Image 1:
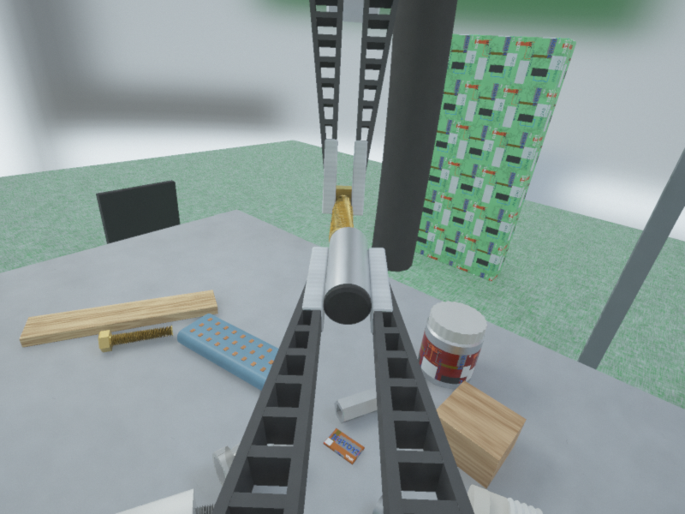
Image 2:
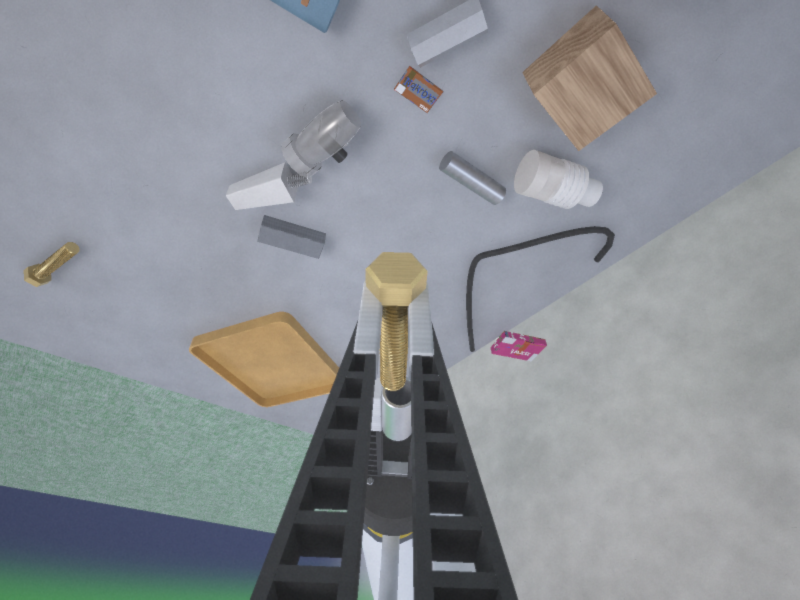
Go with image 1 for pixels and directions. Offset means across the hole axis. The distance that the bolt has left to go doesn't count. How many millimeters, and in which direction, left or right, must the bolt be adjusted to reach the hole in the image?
3.4 mm, right

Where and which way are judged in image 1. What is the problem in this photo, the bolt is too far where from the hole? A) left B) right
A

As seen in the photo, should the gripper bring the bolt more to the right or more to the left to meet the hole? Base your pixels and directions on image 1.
It should bring it more to the right.

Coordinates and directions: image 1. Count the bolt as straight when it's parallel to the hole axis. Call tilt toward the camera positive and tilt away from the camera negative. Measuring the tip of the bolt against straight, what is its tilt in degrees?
+7.7°

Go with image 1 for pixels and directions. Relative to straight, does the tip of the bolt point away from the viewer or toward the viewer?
toward

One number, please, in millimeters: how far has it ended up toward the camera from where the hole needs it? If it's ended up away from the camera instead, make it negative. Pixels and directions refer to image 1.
-2.3 mm

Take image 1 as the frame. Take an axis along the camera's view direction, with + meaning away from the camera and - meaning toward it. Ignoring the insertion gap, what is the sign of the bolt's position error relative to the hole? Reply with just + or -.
+
